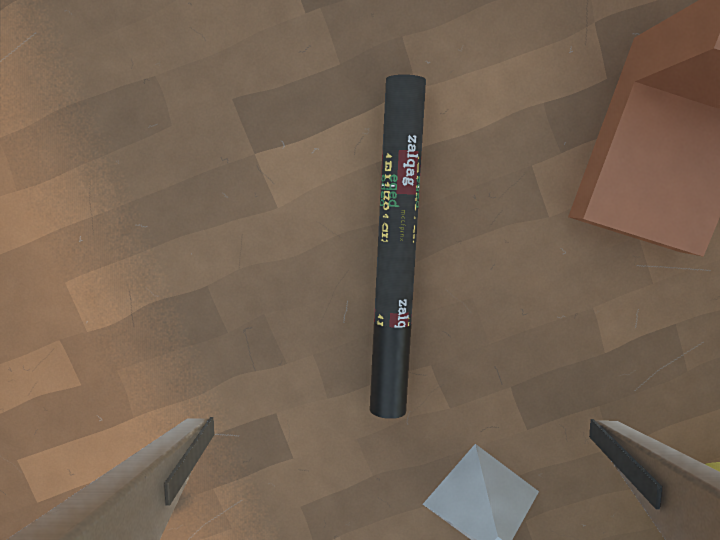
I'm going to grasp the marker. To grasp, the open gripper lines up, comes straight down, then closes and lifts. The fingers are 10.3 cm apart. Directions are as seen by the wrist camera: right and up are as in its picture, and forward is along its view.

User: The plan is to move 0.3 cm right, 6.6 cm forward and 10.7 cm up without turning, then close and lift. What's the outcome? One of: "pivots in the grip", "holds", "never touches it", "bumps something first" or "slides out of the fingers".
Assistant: holds

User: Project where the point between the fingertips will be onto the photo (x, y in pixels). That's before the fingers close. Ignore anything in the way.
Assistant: (394, 111)

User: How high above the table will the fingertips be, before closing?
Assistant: 0.7 cm

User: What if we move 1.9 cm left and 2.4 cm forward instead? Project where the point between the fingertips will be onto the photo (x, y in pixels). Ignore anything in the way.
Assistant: (336, 403)

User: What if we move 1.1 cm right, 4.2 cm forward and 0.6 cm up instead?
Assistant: (421, 372)
